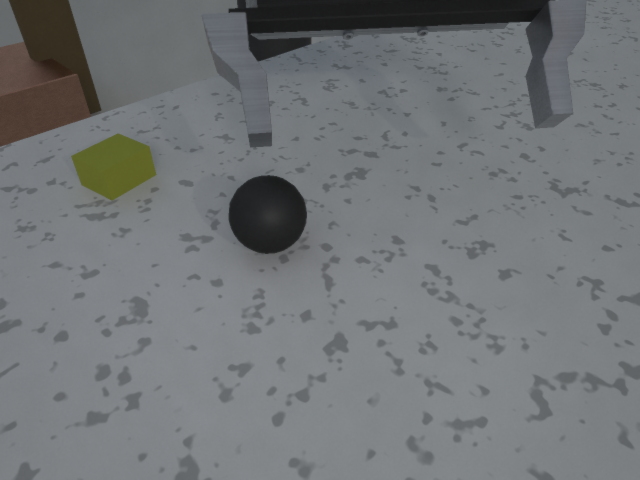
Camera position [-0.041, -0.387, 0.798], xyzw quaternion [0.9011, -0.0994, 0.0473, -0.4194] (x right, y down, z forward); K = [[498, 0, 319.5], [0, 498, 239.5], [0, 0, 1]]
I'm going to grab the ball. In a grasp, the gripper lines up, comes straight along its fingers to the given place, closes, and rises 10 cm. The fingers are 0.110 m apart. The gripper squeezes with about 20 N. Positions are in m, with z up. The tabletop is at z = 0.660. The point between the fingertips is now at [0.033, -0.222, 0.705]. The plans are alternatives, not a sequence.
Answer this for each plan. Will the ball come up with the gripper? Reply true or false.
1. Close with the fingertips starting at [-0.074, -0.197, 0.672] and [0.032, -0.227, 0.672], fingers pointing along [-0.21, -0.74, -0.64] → false
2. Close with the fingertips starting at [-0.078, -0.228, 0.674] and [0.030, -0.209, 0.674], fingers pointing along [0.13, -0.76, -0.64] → true
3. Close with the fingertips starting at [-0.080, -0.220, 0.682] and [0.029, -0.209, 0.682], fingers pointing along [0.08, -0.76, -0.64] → false
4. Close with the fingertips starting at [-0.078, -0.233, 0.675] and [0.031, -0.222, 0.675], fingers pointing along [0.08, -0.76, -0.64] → true
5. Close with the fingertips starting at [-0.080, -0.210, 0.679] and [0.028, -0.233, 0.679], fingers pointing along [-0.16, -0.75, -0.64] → true
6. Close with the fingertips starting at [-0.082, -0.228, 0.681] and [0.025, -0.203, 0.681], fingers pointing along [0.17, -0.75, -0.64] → false
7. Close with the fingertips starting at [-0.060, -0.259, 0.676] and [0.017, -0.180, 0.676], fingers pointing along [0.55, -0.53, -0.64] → true
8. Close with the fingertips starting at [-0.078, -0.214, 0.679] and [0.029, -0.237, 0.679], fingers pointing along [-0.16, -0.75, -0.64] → true
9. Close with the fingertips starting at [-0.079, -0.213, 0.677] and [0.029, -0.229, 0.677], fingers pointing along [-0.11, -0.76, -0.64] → true
